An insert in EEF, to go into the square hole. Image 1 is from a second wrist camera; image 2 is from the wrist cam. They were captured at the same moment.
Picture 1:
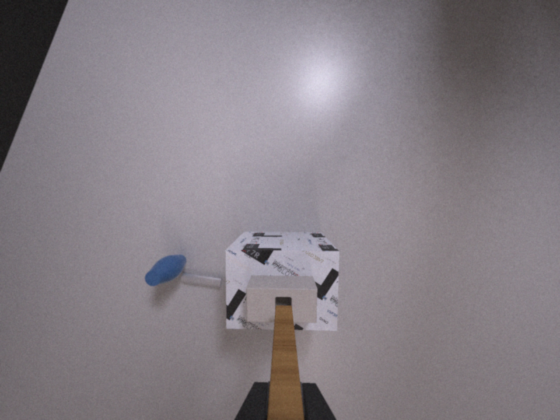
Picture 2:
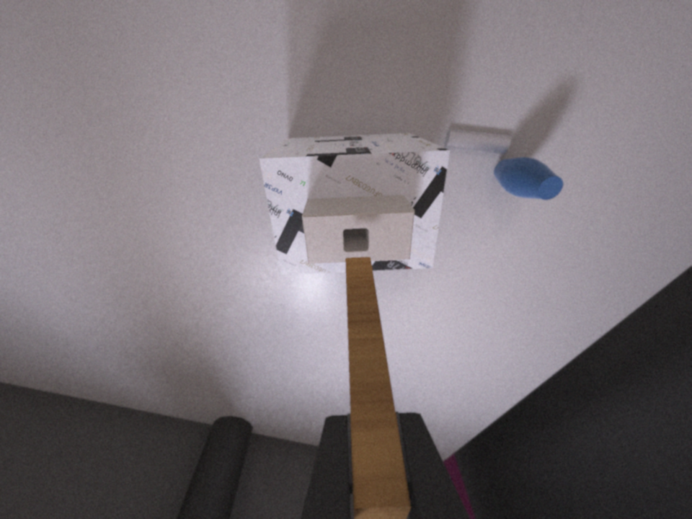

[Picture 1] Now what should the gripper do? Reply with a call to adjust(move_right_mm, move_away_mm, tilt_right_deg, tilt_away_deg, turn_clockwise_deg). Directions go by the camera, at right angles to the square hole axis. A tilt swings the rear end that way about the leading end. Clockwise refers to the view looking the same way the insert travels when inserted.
adjust(-0.3, 4.5, 0, 6, 0)
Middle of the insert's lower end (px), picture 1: (283, 313)
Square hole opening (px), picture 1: (283, 305)
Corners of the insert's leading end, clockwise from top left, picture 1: (275, 305), (292, 305), (291, 322), (275, 322)
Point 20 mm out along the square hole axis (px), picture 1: (283, 318)
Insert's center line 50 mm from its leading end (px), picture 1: (284, 356)
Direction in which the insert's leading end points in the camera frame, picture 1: [0.01, 0.03, 1.00]
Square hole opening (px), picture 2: (356, 240)
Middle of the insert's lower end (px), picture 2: (358, 267)
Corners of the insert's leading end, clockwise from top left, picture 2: (345, 257), (370, 256), (370, 276), (346, 277)
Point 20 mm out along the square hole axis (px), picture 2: (358, 258)
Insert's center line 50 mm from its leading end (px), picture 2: (366, 353)
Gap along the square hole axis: 21.5 mm
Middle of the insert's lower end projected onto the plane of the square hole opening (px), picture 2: (355, 247)
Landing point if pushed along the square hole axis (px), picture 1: (283, 300)
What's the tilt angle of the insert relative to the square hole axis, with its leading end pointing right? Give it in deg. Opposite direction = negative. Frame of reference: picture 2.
1
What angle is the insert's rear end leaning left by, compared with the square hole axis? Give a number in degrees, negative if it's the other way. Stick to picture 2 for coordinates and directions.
1
